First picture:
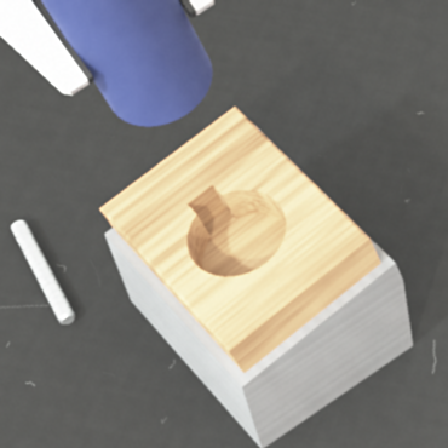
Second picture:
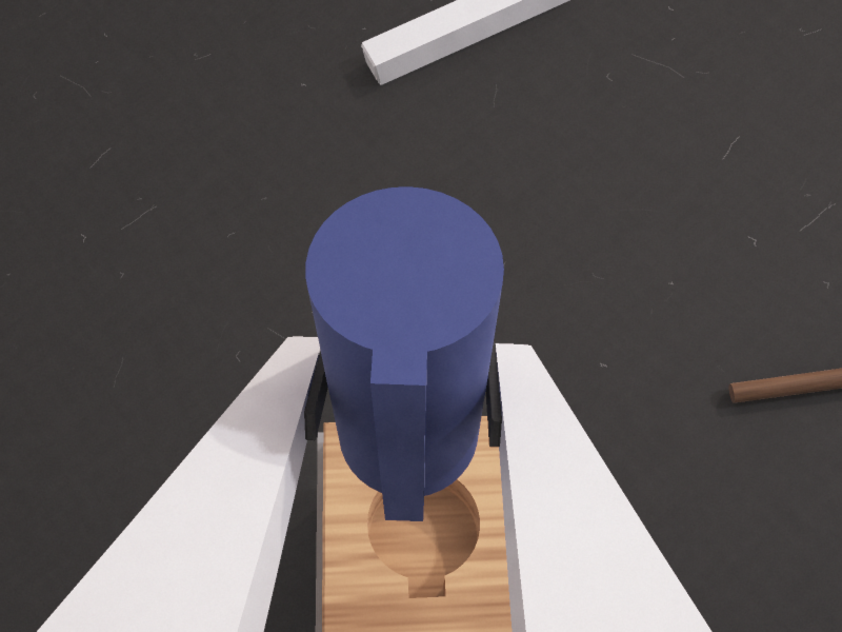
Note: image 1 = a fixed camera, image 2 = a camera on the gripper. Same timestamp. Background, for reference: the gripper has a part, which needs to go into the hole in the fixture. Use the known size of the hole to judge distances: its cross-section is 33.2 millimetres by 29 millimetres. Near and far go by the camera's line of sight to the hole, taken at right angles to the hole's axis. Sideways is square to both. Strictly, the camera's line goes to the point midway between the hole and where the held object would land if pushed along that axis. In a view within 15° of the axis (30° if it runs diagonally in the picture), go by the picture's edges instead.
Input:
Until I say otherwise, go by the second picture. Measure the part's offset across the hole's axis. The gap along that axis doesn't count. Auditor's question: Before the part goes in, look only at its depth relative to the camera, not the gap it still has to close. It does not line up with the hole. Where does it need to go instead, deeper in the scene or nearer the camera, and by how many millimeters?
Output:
Deeper in the scene, 1.4 mm
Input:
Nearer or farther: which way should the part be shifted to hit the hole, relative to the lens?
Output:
Farther
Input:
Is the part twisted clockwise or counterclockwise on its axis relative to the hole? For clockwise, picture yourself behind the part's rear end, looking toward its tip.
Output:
clockwise
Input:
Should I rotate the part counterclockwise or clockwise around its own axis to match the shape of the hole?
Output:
counterclockwise
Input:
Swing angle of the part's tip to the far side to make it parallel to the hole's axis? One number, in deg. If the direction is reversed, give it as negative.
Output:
0
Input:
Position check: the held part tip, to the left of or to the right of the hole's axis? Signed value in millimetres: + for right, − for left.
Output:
-3.3
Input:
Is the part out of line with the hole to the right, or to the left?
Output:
left
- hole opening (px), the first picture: [236, 232]
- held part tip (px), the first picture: [159, 81]
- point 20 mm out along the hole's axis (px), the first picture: [212, 193]
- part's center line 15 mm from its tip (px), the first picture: [136, 43]
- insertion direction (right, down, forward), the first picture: [0.13, 0.47, 0.87]
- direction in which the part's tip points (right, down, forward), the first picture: [0.14, 0.47, 0.87]
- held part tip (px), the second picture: [408, 430]
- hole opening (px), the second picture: [423, 522]
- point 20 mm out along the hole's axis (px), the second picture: [424, 497]
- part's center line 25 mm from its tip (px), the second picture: [407, 373]
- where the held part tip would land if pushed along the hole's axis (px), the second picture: [410, 527]
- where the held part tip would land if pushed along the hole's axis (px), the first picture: [243, 222]
